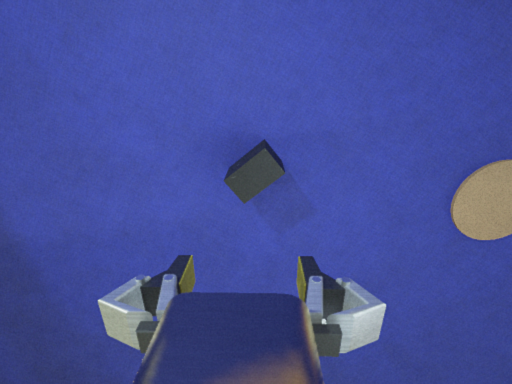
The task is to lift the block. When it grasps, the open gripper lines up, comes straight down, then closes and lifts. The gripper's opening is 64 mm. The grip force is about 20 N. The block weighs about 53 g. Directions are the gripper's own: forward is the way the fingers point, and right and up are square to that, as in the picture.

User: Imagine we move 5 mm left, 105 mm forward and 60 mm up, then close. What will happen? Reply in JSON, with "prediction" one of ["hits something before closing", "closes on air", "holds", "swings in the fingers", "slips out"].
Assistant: {"prediction": "slips out"}

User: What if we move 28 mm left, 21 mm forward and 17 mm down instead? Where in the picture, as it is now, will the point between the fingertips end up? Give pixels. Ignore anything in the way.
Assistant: (209, 268)

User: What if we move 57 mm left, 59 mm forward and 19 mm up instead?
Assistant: (179, 201)
